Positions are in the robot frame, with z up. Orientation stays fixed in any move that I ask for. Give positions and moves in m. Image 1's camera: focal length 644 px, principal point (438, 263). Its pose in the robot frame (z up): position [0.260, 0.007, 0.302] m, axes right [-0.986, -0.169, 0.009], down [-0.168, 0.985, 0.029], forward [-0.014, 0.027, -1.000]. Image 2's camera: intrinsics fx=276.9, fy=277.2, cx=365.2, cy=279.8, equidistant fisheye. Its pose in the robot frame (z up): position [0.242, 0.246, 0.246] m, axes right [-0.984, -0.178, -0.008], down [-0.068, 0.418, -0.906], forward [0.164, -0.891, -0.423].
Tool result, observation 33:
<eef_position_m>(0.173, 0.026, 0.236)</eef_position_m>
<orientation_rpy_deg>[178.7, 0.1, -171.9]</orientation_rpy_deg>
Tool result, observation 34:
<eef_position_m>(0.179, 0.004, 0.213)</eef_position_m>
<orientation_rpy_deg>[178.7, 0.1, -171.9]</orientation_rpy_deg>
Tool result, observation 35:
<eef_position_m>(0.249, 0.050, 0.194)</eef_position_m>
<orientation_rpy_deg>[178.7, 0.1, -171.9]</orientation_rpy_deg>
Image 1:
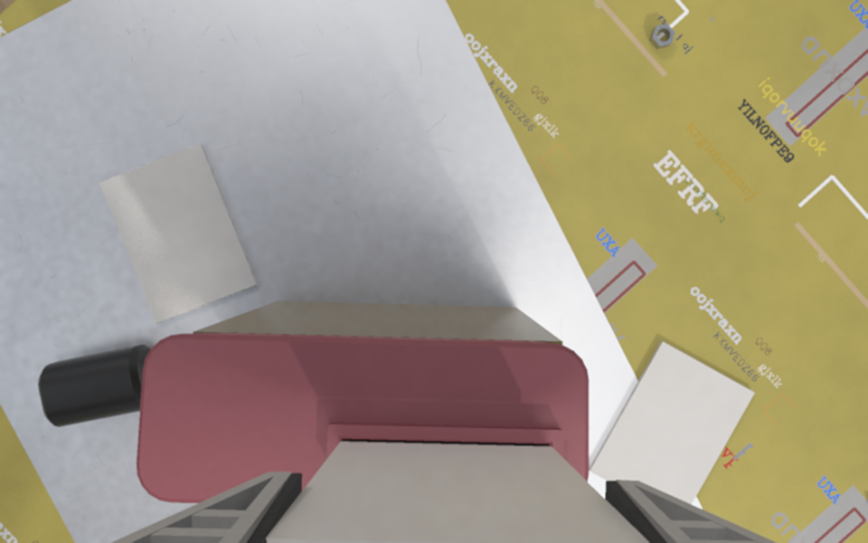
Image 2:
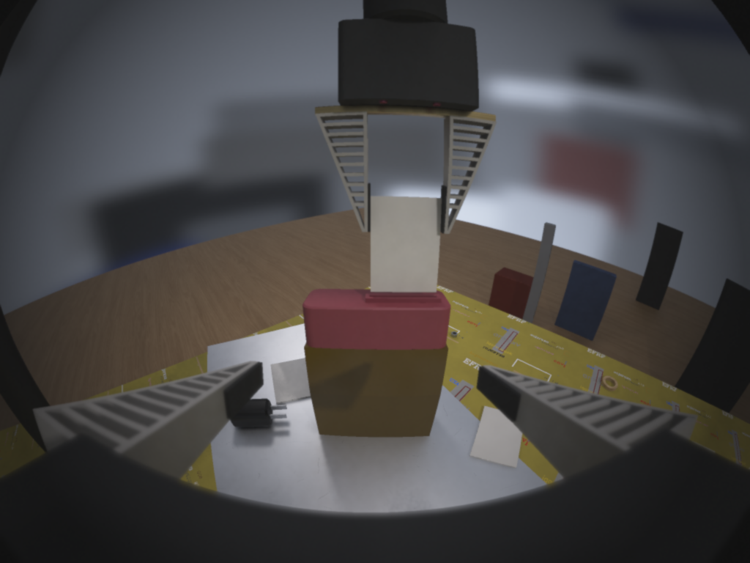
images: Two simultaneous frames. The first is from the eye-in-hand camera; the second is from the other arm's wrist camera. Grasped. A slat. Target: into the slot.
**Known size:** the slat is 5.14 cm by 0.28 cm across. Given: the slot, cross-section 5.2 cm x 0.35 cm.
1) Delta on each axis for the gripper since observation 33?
(0.076, 0.024, -0.042)
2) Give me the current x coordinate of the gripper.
0.249
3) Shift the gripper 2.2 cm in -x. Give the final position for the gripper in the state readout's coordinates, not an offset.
(0.227, 0.050, 0.194)
